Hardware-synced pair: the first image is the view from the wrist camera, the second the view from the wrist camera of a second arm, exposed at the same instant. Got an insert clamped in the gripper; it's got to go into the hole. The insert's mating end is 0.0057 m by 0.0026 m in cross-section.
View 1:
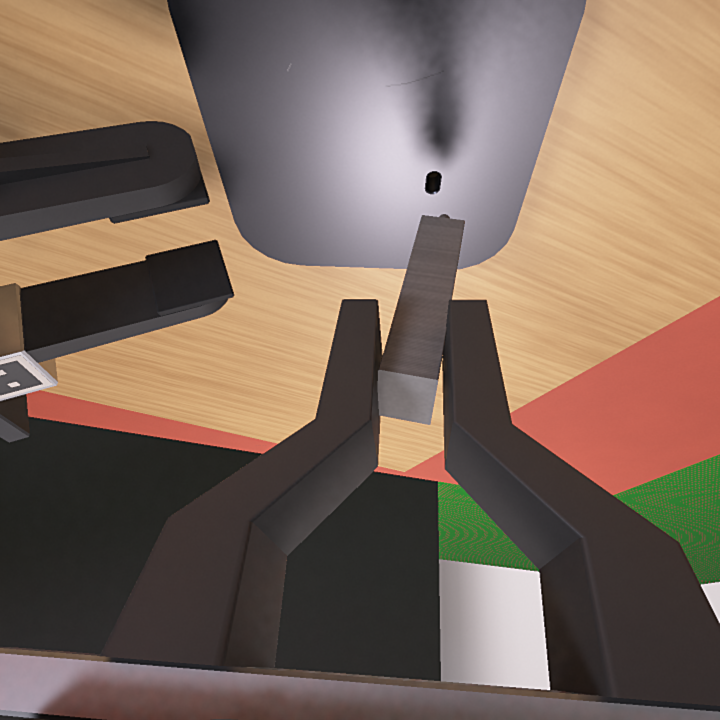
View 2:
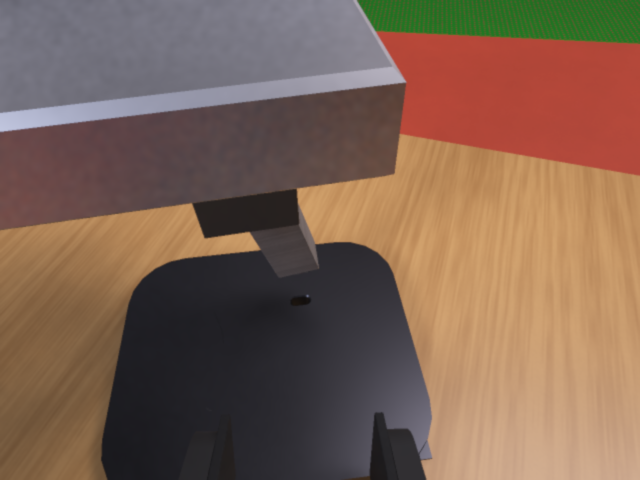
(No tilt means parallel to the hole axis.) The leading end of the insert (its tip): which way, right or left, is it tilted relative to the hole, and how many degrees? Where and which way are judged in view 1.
Right, 8°

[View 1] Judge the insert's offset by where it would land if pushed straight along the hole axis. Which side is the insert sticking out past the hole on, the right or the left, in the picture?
right

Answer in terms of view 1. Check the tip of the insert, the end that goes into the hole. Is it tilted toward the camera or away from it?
Away from it

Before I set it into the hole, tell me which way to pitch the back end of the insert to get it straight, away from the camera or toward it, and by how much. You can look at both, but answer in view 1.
Away from the camera by 13°

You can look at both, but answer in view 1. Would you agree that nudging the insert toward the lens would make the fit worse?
No

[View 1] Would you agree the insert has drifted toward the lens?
No
